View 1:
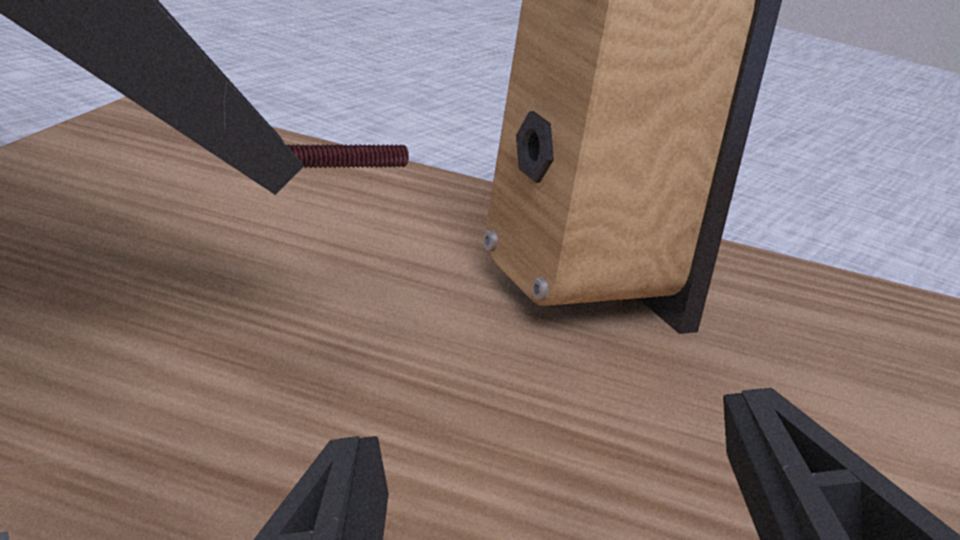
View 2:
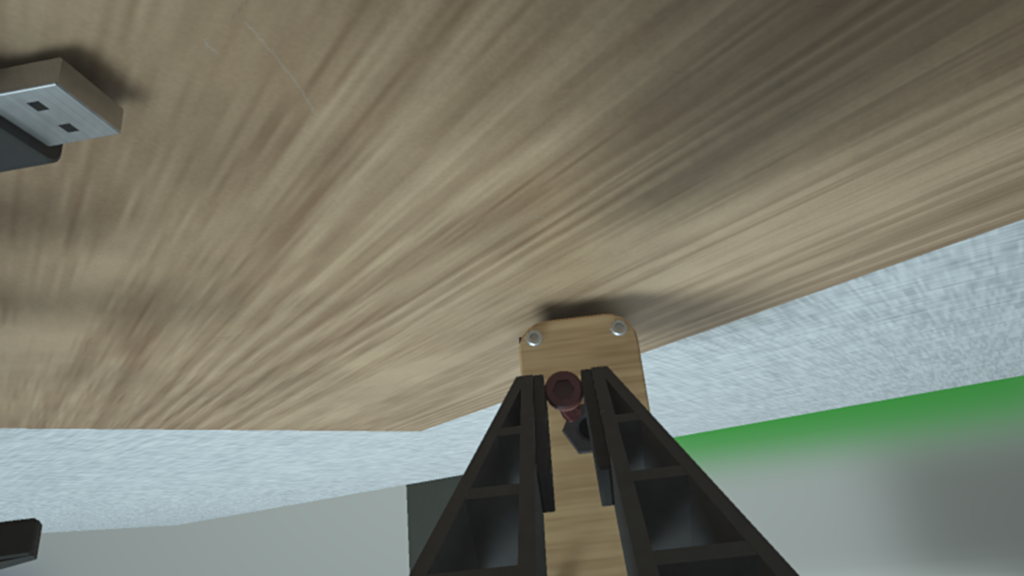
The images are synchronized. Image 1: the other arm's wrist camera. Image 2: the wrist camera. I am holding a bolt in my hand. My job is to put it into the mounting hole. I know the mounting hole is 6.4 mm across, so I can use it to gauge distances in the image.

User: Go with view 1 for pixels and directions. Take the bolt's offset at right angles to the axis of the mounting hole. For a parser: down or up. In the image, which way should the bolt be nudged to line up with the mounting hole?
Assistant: up

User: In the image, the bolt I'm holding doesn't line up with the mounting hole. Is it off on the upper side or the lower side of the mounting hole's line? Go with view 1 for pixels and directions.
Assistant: lower

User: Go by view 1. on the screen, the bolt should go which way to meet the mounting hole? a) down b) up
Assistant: b

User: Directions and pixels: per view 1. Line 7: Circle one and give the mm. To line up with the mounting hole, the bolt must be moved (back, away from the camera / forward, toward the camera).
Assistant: Back, away from the camera, 5 mm

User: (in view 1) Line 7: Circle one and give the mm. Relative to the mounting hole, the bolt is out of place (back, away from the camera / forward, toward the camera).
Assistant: Forward, toward the camera, 5 mm

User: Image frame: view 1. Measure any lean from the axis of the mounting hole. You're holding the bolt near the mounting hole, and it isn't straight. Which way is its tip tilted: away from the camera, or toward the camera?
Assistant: away
